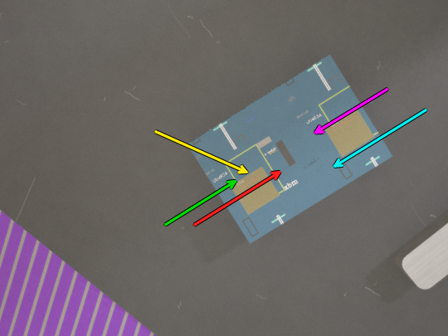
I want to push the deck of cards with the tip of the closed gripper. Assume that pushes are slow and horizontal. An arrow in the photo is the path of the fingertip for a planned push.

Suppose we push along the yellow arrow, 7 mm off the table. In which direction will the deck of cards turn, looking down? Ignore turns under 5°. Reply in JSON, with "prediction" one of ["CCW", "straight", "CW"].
{"prediction": "CCW"}
